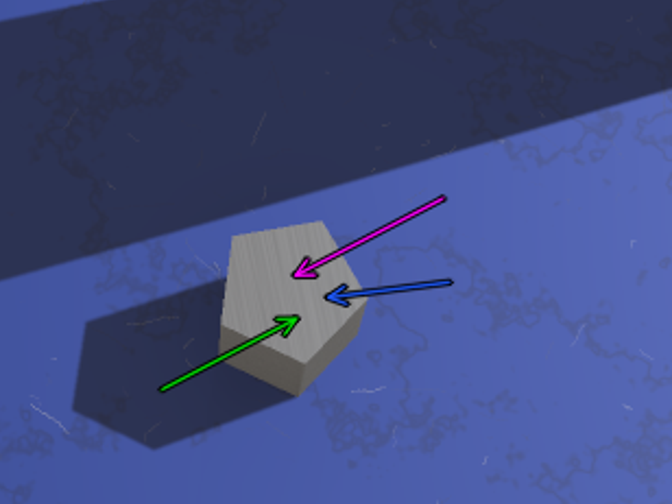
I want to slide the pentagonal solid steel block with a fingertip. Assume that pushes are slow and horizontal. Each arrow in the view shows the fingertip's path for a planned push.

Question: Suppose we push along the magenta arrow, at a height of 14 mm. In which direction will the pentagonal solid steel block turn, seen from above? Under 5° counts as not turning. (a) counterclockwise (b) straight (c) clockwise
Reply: a
